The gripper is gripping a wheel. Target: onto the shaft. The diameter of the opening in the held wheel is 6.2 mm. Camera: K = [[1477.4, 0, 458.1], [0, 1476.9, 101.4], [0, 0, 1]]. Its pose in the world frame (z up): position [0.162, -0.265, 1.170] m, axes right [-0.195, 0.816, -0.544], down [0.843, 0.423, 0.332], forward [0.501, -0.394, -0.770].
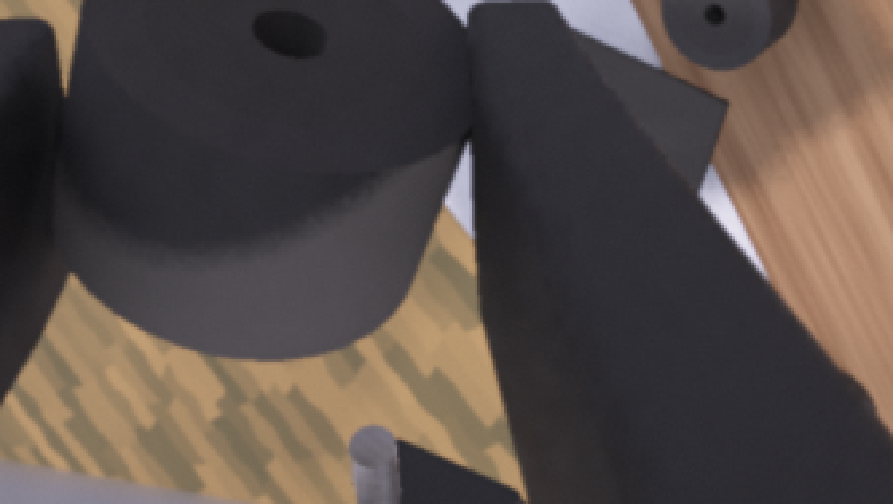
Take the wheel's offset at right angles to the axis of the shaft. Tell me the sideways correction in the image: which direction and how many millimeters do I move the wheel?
Right, 9.1 mm

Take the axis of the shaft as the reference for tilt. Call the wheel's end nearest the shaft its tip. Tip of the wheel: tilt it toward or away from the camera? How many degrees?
Away, 7°

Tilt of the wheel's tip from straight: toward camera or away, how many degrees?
Toward, 7°

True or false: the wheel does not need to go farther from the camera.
True

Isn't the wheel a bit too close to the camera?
No

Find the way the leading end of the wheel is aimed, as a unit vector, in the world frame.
[0.99, -0.14, -0.04]

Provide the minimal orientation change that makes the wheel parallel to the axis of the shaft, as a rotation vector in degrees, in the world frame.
[3, 19, 8]

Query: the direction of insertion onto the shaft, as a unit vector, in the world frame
[0.93, 0.00, -0.36]

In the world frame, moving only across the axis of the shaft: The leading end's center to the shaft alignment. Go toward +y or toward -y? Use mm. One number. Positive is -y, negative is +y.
-10.5

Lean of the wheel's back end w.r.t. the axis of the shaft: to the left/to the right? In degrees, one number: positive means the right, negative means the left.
20
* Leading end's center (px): (236, 224)
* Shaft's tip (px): (372, 446)
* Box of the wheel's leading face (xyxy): [45, 105, 414, 367]
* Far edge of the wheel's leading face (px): (214, 104)
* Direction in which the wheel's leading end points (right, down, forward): [-0.29, 0.76, 0.58]
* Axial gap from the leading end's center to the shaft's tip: 32.2 mm
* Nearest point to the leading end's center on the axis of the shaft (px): (350, 260)
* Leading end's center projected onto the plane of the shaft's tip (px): (276, 412)
